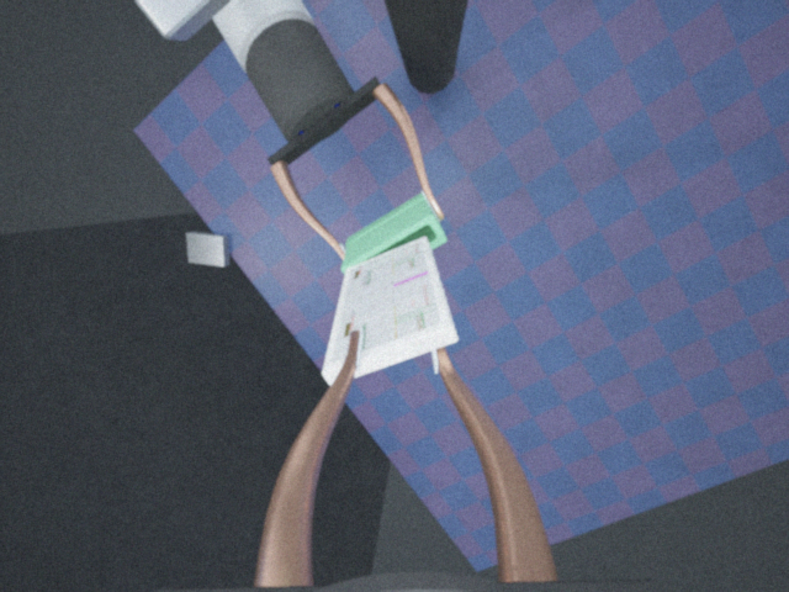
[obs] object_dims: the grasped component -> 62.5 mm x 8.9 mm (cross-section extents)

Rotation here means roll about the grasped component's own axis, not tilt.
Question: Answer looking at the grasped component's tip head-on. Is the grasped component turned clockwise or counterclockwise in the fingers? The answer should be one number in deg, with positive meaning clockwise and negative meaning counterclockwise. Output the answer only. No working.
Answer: +24
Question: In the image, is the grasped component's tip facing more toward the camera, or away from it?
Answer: away
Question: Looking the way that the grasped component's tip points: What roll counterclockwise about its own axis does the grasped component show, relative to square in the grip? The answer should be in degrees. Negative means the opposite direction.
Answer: +24
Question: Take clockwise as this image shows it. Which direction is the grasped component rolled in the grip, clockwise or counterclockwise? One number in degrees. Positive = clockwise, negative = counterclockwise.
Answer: -24
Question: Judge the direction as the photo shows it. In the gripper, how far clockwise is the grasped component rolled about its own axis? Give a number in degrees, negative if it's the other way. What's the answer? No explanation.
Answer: -24
